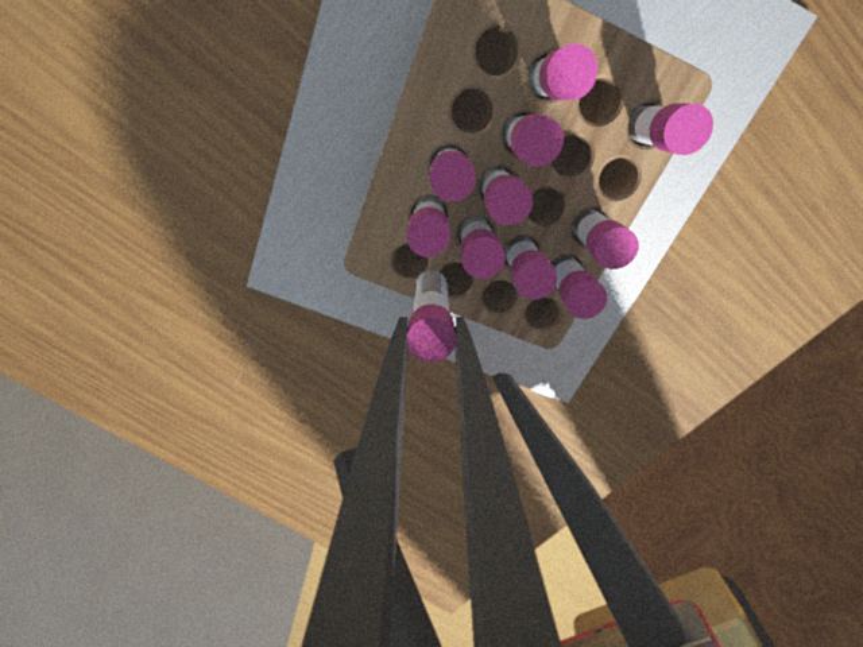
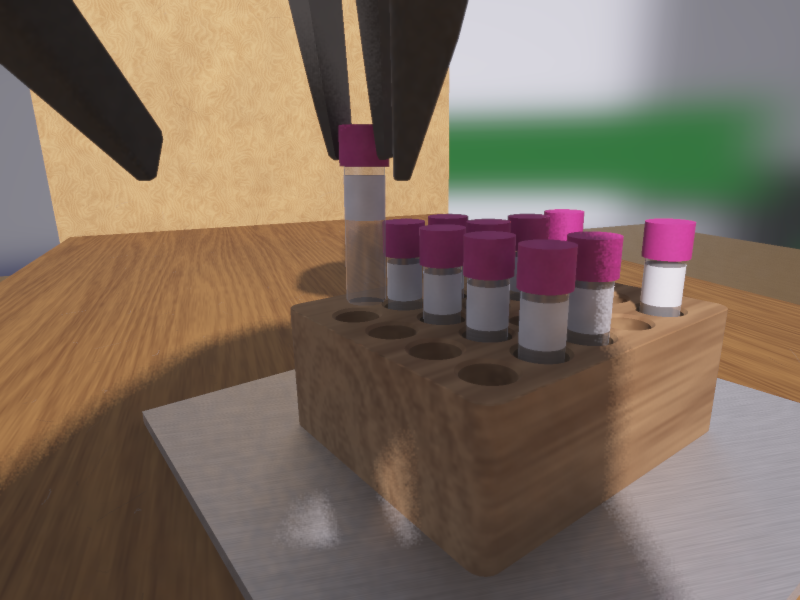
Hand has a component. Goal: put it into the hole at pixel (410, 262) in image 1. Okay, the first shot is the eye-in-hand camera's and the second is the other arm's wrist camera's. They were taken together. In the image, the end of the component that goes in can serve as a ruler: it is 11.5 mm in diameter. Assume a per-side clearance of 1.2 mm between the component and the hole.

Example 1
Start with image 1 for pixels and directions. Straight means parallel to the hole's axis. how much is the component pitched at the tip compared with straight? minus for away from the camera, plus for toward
-2°
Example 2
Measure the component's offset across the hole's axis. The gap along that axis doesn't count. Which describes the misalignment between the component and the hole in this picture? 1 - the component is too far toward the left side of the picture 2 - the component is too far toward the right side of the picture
2
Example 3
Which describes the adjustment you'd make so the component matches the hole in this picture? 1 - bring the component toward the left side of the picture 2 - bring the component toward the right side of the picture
1
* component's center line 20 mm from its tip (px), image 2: (365, 233)
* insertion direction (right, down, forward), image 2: [0.02, 0.96, 0.28]
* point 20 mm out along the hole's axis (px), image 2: (354, 252)
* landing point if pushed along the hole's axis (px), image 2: (367, 324)
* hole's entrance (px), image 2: (357, 314)
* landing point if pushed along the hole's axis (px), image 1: (431, 277)
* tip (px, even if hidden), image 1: (431, 284)
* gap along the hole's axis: 7.1 mm
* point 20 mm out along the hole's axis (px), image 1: (407, 280)
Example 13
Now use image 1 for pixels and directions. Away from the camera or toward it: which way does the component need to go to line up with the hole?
toward
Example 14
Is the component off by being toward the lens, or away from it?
Away from the lens, 5.7 mm.
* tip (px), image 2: (366, 301)
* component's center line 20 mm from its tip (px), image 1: (431, 303)
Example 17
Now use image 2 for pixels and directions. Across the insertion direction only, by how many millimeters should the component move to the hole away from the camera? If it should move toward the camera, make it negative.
+9.9 mm
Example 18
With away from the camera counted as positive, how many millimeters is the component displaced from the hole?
-9.9 mm
